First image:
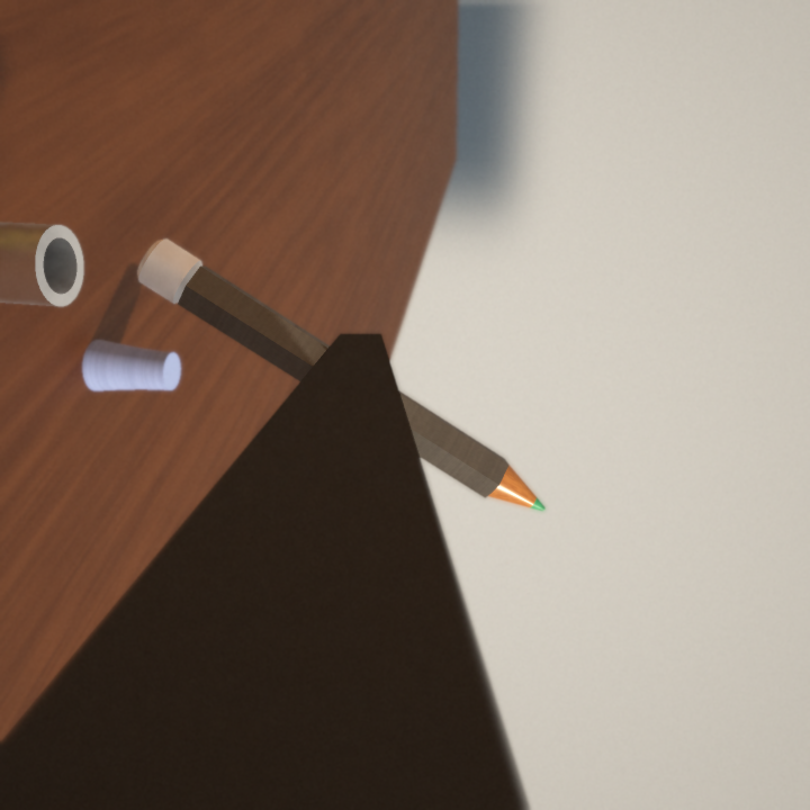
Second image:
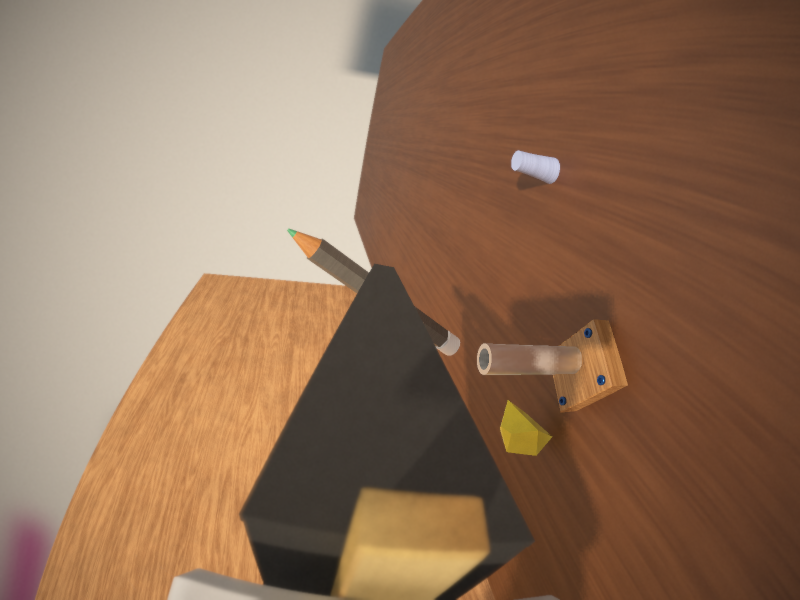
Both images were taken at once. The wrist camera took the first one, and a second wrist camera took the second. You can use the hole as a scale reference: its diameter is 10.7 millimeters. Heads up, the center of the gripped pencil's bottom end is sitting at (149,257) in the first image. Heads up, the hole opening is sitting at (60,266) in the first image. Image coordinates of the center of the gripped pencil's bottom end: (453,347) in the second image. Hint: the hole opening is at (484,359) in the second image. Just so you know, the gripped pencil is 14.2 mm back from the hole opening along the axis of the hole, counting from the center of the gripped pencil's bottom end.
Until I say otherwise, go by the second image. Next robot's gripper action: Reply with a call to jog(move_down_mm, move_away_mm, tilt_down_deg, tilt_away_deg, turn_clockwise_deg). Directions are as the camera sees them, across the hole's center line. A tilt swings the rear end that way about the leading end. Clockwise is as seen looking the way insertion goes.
jog(5.3, -5.9, 24, 22, 0)
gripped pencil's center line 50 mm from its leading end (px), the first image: (362,393)
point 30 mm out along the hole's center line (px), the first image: (208,274)
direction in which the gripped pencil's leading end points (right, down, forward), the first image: [-0.83, -0.53, -0.13]
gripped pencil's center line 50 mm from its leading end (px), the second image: (378,294)
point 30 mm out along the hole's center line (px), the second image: (426,357)
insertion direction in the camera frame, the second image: [0.96, 0.08, 0.25]
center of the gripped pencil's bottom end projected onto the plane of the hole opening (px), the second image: (478,348)
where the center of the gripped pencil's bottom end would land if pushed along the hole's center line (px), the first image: (83,254)
